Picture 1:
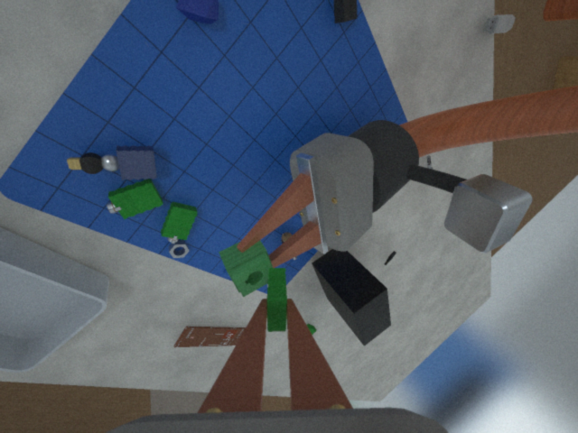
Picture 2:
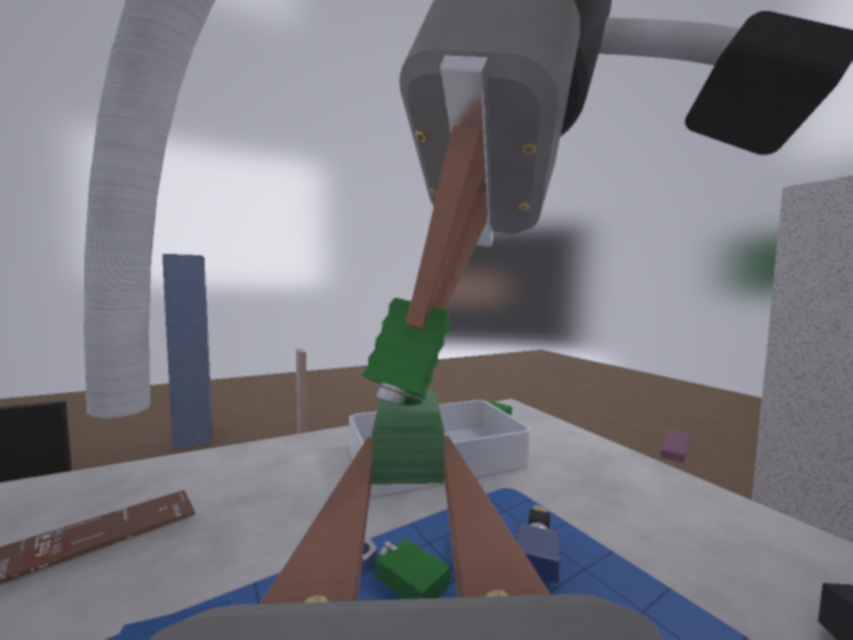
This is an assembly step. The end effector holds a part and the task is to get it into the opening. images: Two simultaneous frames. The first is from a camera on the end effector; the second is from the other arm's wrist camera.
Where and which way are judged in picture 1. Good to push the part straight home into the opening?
Not yet. Tilt the part's back end 18 deg to the right and 22 deg further from the camera, pivoting on its tip. Roll it 18 deg anticlockwise, as seen from its back end. Move the part 12 mm to the left and 8 mm nearer to the camera. Then push it straight in.

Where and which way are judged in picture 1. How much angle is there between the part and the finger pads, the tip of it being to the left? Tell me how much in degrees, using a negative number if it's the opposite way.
0
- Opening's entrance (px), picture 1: (255, 278)
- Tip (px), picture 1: (277, 278)
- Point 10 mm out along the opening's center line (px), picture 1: (261, 288)
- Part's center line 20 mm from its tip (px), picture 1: (277, 297)
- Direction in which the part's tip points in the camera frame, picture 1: [-0.04, -0.33, 0.94]
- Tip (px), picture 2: (388, 401)
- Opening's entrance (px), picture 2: (408, 400)
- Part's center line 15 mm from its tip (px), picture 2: (403, 362)
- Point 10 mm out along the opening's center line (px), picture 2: (408, 375)
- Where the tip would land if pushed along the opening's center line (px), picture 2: (388, 412)
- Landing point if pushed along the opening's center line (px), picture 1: (274, 275)
